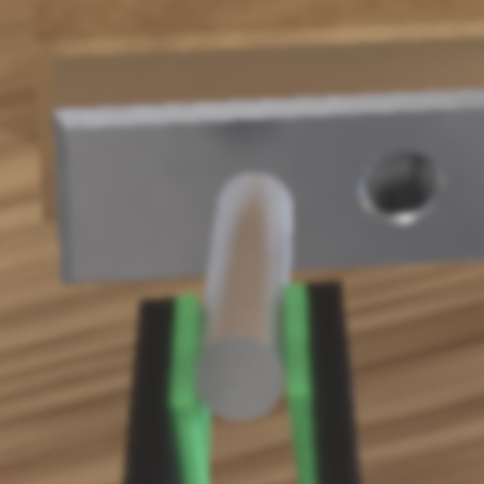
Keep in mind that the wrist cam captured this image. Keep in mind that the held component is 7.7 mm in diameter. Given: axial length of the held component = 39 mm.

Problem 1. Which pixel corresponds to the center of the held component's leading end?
(255, 207)
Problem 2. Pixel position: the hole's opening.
(401, 186)
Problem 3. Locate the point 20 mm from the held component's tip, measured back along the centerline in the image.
(247, 286)
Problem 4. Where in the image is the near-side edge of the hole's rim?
(395, 156)
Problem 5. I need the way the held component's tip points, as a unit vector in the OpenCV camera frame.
[0.04, -0.17, 0.98]
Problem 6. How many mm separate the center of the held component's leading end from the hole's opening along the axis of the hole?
9 mm
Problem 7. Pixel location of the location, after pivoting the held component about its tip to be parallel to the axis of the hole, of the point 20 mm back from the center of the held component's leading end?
(275, 330)
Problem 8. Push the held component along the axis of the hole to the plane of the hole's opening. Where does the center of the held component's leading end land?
(247, 160)
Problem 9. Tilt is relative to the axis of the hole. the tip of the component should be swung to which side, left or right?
left
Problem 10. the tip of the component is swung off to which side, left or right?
right
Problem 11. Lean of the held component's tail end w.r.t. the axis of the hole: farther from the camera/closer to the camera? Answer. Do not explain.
closer
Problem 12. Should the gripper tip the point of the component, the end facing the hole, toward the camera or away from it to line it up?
Toward the camera
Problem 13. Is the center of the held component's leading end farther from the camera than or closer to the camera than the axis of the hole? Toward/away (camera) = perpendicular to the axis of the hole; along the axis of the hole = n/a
closer
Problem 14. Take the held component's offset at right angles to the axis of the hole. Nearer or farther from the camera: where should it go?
farther
